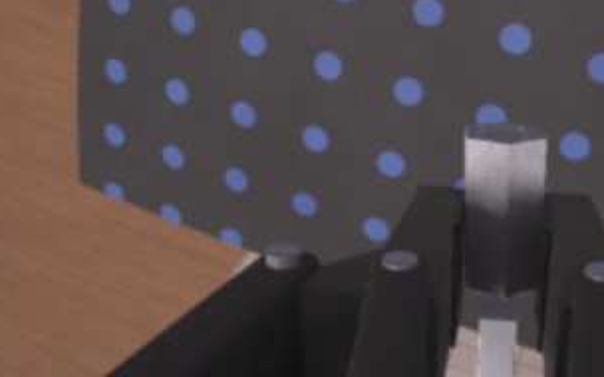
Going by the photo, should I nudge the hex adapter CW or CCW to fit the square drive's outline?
Nudge it 8° CW.
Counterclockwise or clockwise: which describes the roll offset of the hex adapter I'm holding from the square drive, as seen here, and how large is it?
Counterclockwise, 8°.
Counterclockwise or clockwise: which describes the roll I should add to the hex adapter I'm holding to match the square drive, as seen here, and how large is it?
Clockwise, 8°.
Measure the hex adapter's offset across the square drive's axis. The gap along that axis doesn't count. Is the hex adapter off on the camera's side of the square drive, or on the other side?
the other side
